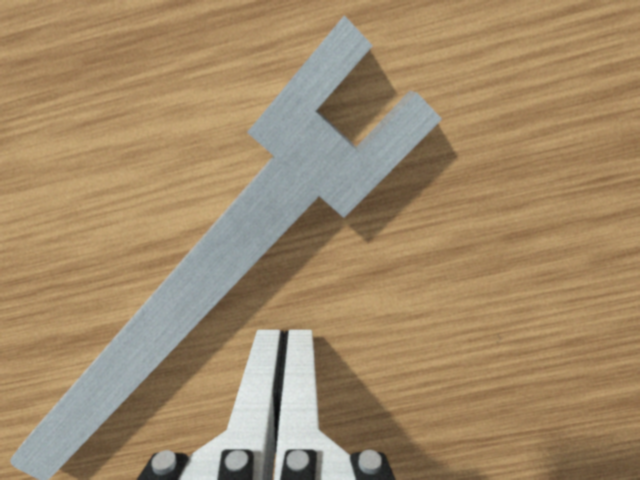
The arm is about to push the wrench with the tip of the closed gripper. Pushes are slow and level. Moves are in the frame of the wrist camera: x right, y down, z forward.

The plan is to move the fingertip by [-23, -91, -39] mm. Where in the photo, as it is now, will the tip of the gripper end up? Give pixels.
[175, 25]

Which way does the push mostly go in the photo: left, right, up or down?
up

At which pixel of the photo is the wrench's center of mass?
[193, 287]

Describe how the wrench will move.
It slides, and turns counterclockwise by about 30° (seen from above).

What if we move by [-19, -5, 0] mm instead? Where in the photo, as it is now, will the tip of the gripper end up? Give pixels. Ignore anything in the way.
[229, 343]
